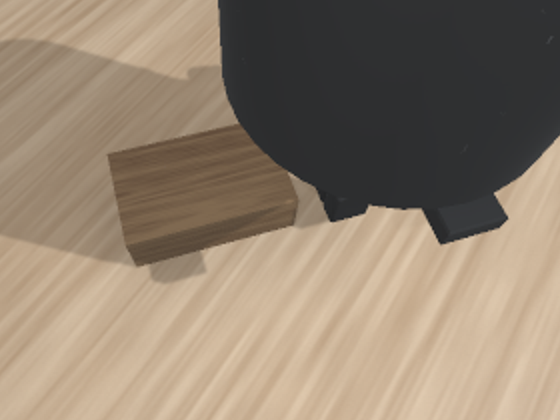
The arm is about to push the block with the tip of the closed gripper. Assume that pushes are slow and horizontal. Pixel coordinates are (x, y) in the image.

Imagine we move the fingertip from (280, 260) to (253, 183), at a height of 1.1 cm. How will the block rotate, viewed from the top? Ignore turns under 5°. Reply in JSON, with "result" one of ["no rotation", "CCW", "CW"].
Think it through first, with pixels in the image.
In the image, it goes mostly up.
The center of mass is at (202, 190).
The push's line passes right of the center of mass.
Pushing up, right of the center of mass, turns it counterclockwise.
Answer: {"result": "CCW"}
